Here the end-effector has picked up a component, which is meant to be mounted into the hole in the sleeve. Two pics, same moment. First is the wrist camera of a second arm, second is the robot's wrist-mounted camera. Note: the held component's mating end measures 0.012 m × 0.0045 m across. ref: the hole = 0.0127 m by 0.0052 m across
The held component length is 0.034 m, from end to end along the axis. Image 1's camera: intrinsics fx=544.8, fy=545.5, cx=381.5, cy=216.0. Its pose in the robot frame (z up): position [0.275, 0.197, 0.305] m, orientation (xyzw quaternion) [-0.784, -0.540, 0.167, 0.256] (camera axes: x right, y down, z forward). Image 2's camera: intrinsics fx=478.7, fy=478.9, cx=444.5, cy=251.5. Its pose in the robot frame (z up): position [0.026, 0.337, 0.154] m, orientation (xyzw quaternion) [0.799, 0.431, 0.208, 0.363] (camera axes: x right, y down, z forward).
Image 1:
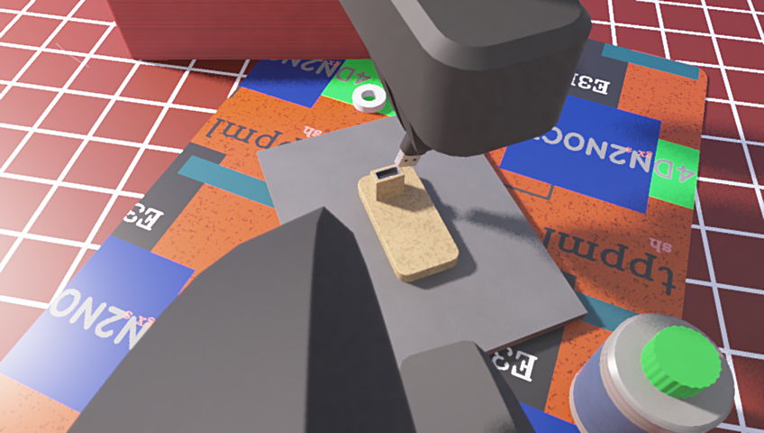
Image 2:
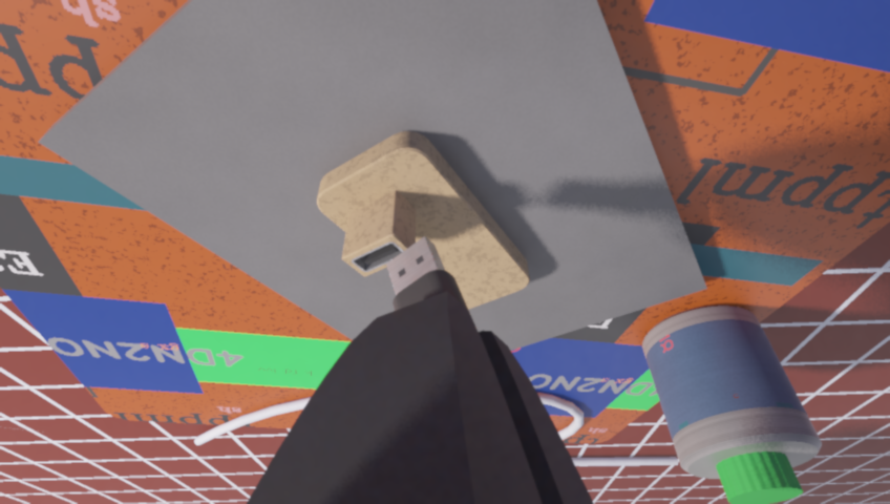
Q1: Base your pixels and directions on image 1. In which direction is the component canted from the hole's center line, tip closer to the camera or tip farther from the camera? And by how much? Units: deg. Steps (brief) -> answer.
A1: Tip at [405, 163]
10 mm back along its center line: [411, 151]
If it were straight, that would be at [406, 151]
The difference has a component of 0.3 px farther from the camera
At about 1.4 px/mm, that's 0.3 / 1.4 = 0.2 mm
Its tail end leans asin(0.2 / 10) = 1° that way, so its tip points closer to the camera
So: 1 degree closer

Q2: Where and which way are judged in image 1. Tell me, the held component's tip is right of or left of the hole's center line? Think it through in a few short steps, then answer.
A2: Tip at [405, 163], hole at [387, 173]
Gap along the axis ≈ 3.7 mm
Pushed straight in, it lands at [404, 168]
Its miss has a component of 16.9 px right
Scale that way ≈ 1.82 px/mm
Offset = 16.9 / 1.82 = 9.3 mm
So: right

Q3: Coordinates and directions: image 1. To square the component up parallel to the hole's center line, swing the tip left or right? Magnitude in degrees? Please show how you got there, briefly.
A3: Tip at [405, 163]
10 mm back along its center line: [411, 151]
If it were straight, that would be at [406, 151]
The difference has a component of 5.4 px right
At about 1.88 px/mm, that's 5.4 / 1.88 = 2.9 mm
Its tail end leans asin(2.9 / 10) = 17° that way, so its tip points left
So: 17 degrees right

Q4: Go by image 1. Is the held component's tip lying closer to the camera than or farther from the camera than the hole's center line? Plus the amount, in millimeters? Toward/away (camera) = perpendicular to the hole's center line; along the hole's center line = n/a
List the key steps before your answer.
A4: Image 1: tip at [405, 163], hole at [387, 173]
Image 2: tip at [410, 253], hole at [378, 257]
Let g be the gap along the axis, d the offset away from image 1's camera, and s the offset to the right in image 1
s ≈ 9.3 mm
In image 1 it looks 5.4 mm out along the axis: 0.64 g + 0.76 d - 0.02 s = 5.4
In image 2 it looks -1.5 mm out along the axis: 0.77 g - 0.61 d - 0.19 s = -1.5
Solving: g = 3.7 mm, d = 4.2 mm
So: 4.2 mm farther

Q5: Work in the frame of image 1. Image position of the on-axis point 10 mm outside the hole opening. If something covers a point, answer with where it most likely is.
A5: [388, 160]

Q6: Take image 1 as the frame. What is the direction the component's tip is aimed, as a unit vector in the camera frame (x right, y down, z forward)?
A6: [-0.30, 0.56, 0.77]

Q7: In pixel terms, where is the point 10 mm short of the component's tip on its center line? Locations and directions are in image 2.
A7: [421, 283]

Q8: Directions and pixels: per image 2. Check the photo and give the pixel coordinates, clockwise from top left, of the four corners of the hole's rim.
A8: [352, 260], [391, 242], [404, 253], [365, 271]

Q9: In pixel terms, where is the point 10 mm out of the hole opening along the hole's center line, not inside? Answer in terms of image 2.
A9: [375, 289]

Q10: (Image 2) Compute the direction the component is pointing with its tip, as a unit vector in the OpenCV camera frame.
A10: [-0.30, -0.68, 0.67]

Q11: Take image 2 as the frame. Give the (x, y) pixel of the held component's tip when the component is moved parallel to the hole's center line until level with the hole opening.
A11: [410, 242]
